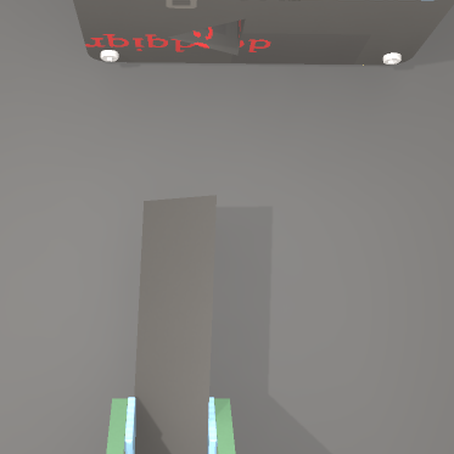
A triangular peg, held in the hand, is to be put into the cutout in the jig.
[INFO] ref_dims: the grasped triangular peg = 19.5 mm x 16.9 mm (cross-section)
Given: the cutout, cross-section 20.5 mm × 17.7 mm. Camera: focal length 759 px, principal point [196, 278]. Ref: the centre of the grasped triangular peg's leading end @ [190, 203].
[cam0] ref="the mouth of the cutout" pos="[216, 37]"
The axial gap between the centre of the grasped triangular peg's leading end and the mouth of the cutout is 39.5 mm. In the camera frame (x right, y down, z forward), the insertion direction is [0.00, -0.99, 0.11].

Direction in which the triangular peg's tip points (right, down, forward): [0.04, -0.99, 0.12]
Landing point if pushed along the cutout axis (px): [190, 45]
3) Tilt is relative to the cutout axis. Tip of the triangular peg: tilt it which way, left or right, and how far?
2° to the left
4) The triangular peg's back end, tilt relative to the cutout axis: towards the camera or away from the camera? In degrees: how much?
0 deg
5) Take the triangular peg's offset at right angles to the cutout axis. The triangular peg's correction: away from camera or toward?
Toward the camera.
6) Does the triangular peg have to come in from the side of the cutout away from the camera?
Yes
